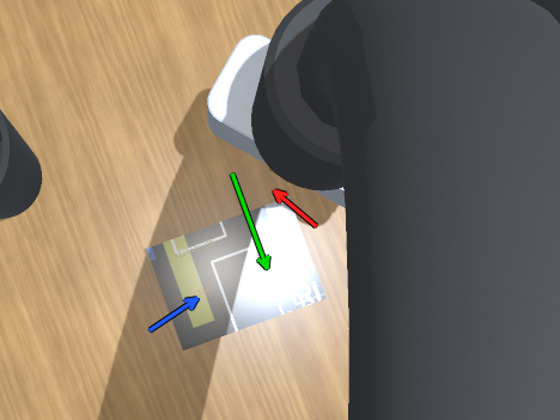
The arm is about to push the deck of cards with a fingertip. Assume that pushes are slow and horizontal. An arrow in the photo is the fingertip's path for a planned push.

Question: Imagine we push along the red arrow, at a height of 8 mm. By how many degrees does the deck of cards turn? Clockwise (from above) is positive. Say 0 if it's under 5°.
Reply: -17
